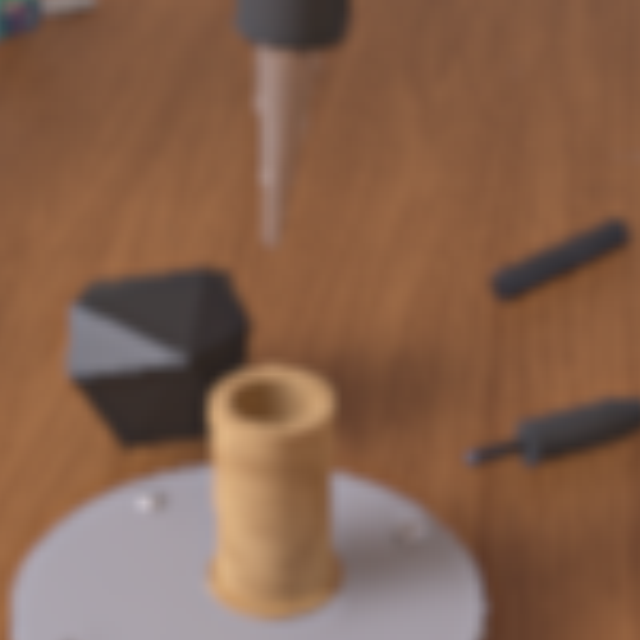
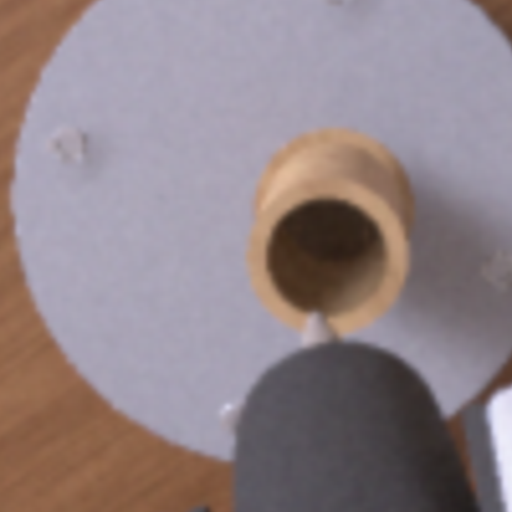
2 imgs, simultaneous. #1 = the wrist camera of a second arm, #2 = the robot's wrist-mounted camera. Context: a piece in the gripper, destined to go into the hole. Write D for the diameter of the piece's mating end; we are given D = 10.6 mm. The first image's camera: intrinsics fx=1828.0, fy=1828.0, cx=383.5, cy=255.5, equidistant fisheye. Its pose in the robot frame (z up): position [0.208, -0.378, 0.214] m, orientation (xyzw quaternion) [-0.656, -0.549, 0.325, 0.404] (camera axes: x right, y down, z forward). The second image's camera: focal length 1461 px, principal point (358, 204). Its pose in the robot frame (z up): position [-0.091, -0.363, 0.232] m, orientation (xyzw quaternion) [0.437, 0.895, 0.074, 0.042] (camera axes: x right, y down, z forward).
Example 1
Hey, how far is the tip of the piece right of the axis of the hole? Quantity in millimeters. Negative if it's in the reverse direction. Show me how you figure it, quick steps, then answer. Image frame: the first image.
Tip at (273, 244), hole at (272, 400)
Gap along the axis ≈ 30.5 mm
Pushed straight in, it lands at (275, 402)
Its miss has a component of 2.6 px right
Scale that way ≈ 5.81 px/mm
Offset = 2.6 / 5.81 = 0.4 mm
So: 0.4
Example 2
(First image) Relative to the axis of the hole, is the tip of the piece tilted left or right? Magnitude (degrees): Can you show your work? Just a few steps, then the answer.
Tip at (273, 244)
30 mm back along its center line: (288, 71)
If it were straight, that would be at (271, 74)
The difference has a component of 16.5 px right
At about 6.37 px/mm, that's 16.5 / 6.37 = 2.6 mm
Its back end leans asin(2.6 / 30) = 5° that way, so its tip points left
So: 5° left
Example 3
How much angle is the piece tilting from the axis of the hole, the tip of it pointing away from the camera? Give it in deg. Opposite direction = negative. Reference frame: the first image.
-2
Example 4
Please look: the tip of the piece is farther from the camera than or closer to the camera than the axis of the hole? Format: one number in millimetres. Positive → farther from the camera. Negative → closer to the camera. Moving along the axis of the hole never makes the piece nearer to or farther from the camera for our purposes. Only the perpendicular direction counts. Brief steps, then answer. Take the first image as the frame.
Tip at (273, 244), hole at (272, 400)
Gap along the axis ≈ 30.5 mm
Pushed straight in, it lands at (275, 402)
Its miss has a component of 2.0 px closer to the camera
Scale that way ≈ 3.09 px/mm
Offset = 2.0 / 3.09 = 0.6 mm
So: -0.6
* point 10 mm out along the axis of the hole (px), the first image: (272, 350)
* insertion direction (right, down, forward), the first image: [-0.02, 0.89, 0.46]
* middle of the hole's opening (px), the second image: (326, 257)
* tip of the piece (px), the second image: (317, 321)
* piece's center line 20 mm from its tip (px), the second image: (328, 379)
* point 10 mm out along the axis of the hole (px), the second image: (324, 274)
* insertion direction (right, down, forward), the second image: [0.01, -0.17, 0.99]
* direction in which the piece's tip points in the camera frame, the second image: [-0.08, -0.20, 0.98]
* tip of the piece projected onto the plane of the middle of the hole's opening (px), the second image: (325, 263)
